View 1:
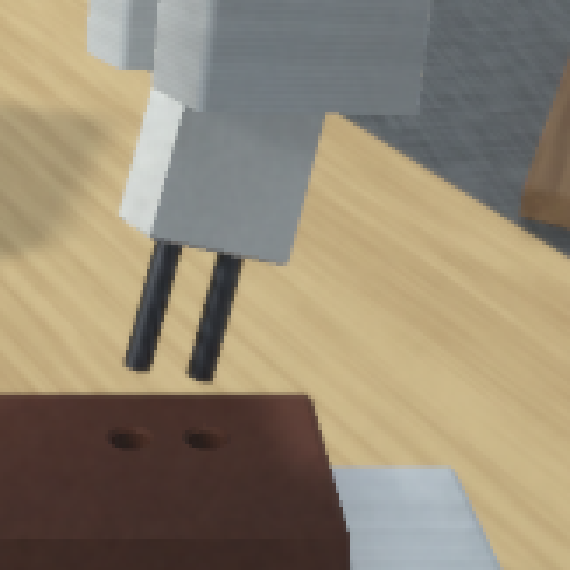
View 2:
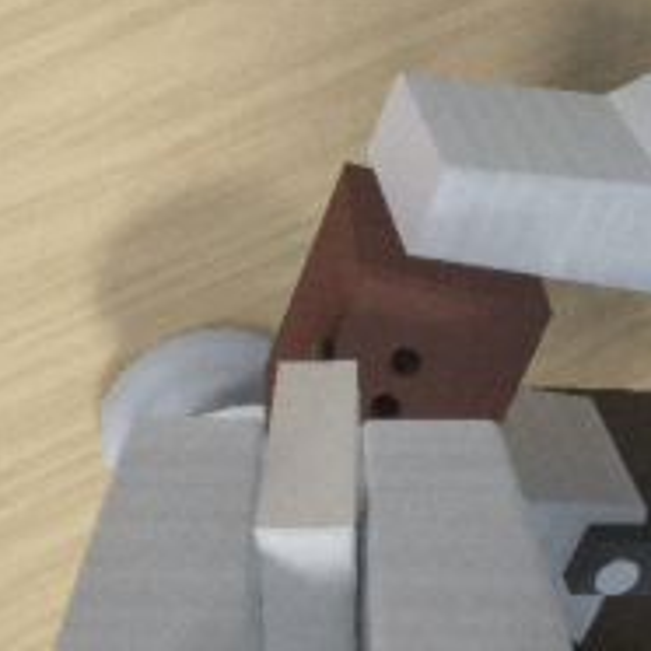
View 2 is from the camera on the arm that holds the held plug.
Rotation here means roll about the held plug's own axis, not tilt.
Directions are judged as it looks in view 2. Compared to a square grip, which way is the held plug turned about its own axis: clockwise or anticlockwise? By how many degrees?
3° anticlockwise
